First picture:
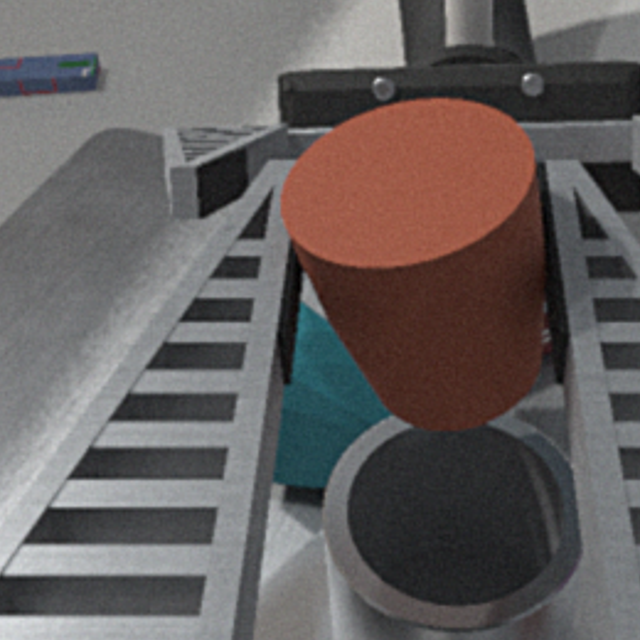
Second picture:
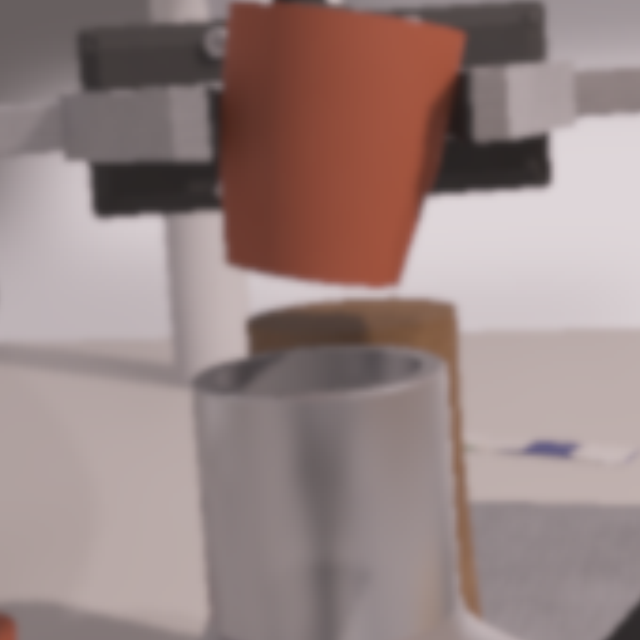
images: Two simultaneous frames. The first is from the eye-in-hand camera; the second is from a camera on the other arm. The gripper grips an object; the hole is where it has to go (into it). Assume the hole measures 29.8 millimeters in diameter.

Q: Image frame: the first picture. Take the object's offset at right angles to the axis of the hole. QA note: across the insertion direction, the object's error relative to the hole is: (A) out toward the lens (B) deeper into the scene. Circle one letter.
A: B

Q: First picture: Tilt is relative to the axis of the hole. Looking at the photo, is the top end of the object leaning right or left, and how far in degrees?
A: Left, 11.5°

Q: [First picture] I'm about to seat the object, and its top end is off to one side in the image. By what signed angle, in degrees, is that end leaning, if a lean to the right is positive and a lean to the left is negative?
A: -11.5°

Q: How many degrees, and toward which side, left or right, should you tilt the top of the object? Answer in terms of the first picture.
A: 11.5 degrees, right
